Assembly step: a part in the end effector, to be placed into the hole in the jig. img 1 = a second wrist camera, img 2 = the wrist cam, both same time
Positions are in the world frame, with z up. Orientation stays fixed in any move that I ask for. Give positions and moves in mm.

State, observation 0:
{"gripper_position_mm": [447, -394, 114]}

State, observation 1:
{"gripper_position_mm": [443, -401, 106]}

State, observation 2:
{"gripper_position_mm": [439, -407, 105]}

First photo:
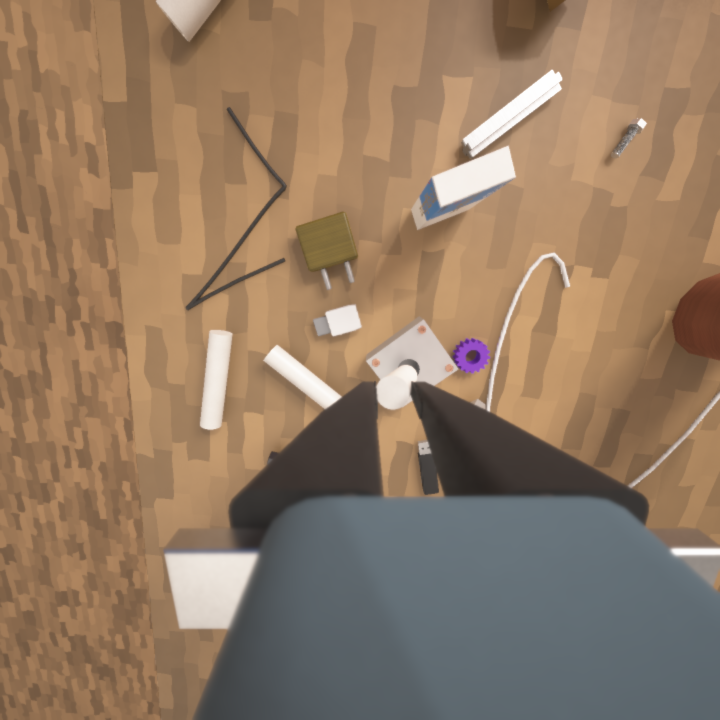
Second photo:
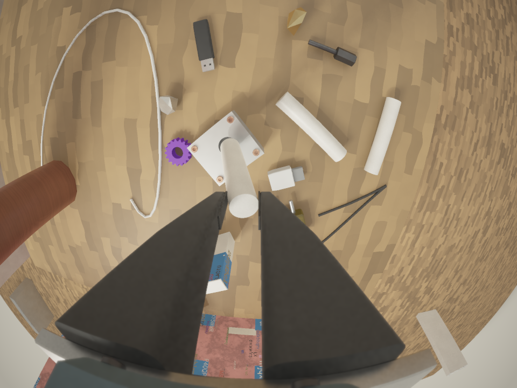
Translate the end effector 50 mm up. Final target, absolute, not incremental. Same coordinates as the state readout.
[439, -407, 155]
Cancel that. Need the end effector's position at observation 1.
[443, -401, 106]
